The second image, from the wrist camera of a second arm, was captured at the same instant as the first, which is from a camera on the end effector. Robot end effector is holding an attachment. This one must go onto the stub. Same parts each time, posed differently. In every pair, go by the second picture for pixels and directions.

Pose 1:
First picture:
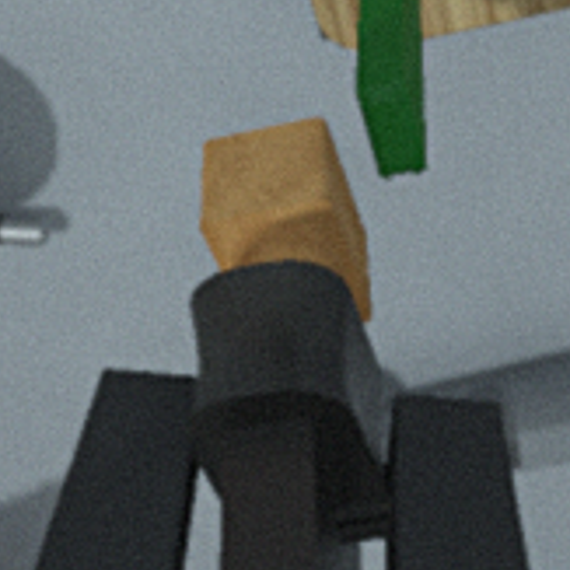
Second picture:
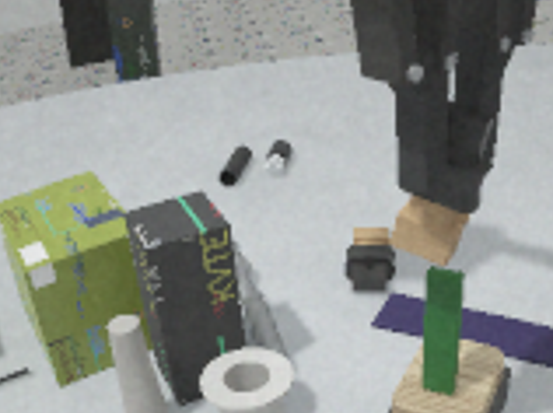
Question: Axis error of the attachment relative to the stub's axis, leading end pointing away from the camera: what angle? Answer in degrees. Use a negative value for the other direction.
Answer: 3
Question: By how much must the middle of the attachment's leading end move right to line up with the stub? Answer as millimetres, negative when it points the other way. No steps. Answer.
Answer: 7.9

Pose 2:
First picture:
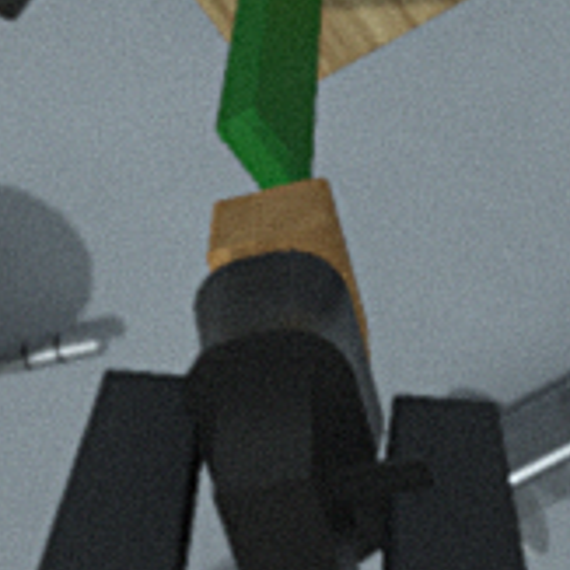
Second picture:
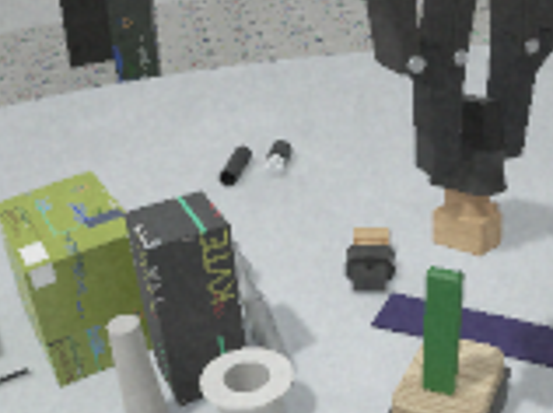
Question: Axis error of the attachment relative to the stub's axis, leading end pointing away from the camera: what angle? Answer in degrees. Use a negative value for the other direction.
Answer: -7
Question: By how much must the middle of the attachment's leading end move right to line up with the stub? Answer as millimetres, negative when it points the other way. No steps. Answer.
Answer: -6.8
